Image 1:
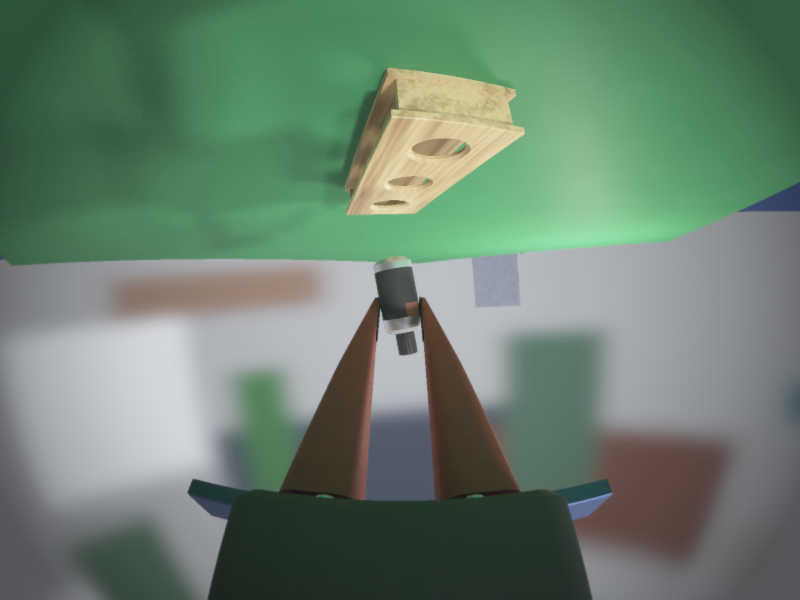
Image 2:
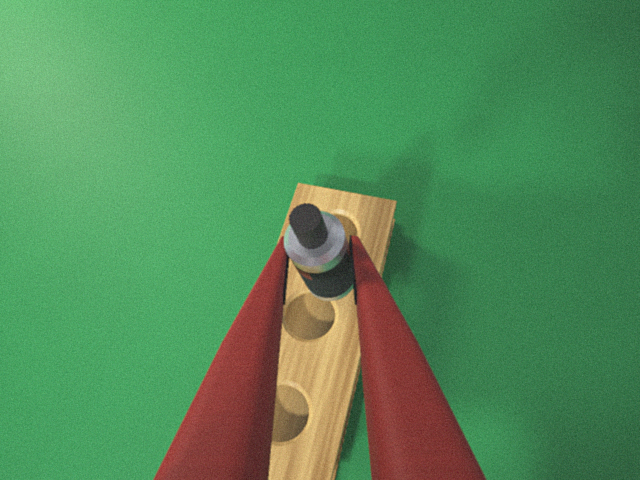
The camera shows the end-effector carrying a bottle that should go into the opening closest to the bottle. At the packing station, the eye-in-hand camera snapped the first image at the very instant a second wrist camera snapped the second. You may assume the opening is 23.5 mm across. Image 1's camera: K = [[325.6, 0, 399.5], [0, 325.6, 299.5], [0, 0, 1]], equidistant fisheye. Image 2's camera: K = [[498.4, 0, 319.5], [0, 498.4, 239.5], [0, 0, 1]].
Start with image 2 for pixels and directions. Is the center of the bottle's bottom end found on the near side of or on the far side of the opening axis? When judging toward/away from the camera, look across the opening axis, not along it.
Near side
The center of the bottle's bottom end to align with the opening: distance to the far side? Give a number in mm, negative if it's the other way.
2.5
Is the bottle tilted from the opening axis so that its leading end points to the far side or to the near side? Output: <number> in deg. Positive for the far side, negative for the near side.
1
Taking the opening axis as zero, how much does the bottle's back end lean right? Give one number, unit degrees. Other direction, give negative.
-6
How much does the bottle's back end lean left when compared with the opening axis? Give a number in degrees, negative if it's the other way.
6
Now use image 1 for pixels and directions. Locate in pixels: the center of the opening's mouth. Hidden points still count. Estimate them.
(408, 184)
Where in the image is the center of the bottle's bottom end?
(391, 259)
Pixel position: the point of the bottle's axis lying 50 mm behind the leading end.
(408, 352)
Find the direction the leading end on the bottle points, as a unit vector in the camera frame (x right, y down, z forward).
[-0.18, -0.98, 0.00]
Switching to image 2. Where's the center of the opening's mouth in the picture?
(309, 314)
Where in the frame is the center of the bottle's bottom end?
(331, 278)
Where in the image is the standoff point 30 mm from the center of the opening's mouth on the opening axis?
(302, 289)
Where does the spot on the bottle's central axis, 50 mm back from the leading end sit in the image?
(305, 218)
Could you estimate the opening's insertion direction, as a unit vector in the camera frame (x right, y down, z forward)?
[0.08, 0.47, 0.88]
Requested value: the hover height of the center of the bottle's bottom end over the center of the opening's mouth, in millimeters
41.0 mm
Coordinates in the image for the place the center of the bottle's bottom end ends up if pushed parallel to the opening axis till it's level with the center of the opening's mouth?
(336, 313)
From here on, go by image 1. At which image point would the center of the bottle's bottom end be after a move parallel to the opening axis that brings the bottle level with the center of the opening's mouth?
(385, 186)
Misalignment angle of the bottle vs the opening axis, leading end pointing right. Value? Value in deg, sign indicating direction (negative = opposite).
-6
